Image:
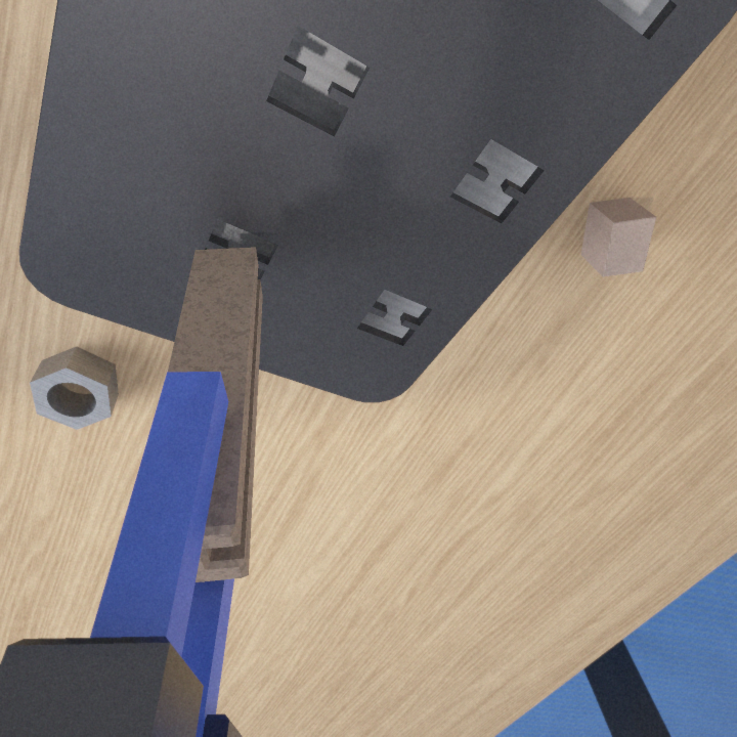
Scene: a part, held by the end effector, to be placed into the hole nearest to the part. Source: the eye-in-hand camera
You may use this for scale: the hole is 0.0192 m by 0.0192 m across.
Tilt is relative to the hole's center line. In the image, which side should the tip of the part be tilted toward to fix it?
Right
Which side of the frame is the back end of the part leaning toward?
Right
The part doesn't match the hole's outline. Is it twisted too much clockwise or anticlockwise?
anticlockwise
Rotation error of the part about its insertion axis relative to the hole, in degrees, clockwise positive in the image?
-28
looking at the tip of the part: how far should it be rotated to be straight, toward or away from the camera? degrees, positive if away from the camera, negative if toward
-4°
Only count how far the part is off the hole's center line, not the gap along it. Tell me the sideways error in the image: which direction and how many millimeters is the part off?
Left, 1 mm
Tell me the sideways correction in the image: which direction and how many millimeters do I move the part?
Right, 1 mm
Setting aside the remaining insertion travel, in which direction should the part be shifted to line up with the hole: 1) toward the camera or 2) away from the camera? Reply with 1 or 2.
2
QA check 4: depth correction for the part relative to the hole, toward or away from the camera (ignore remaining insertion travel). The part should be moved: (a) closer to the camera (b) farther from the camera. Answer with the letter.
b
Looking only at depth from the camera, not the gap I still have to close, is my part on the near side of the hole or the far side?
It's on the near side.
